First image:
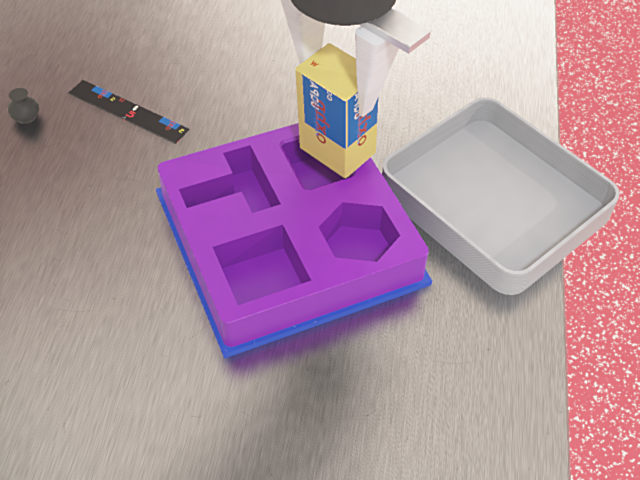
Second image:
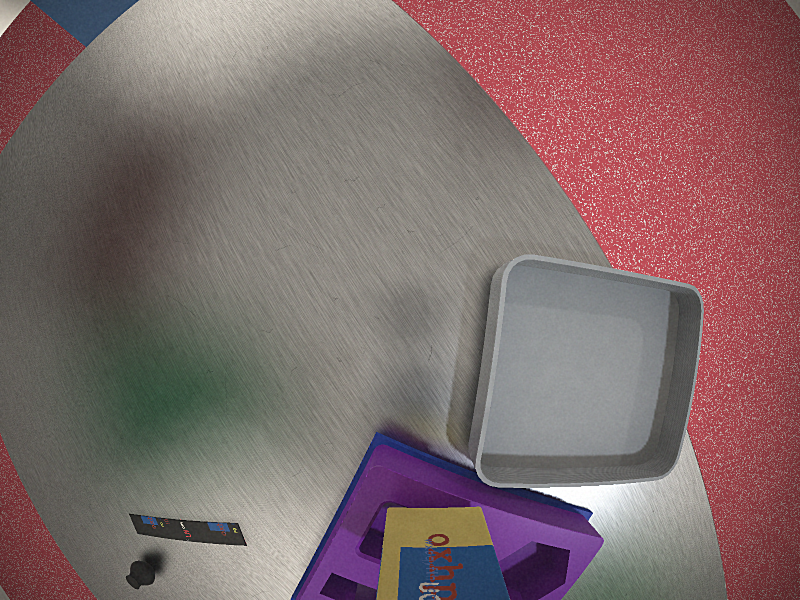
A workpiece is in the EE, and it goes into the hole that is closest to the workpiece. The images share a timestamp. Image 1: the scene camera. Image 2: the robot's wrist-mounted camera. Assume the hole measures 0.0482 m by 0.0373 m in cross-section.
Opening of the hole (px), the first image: (317, 158)

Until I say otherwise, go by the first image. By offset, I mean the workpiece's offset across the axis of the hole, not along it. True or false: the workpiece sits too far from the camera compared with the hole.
True
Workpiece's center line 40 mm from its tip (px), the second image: (437, 590)

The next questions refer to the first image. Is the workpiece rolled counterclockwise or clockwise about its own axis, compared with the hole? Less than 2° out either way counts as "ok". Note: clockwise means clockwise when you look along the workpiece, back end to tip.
Counterclockwise

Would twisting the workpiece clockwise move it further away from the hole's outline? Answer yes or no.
No
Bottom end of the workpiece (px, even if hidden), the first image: (337, 149)
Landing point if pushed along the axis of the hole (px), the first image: (337, 155)
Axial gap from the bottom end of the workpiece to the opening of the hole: 6 mm

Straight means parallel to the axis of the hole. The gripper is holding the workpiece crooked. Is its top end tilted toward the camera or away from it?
toward
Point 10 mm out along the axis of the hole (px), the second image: (413, 556)
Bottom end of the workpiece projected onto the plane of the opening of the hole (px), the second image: (432, 527)
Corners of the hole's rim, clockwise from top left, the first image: (280, 142), (327, 128), (355, 174), (306, 189)
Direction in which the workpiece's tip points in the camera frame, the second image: [0.03, -0.01, 1.00]
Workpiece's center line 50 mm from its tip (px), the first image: (337, 98)

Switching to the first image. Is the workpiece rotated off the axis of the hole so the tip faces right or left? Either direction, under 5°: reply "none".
none
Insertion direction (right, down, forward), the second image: [0.03, 0.04, 1.00]
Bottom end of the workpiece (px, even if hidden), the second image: (433, 534)
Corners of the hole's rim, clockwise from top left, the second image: (385, 502), (472, 533), (438, 581), (356, 552)
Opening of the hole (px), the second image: (413, 545)

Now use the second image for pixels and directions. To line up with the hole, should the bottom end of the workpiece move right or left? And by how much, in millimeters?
Left, 10 mm
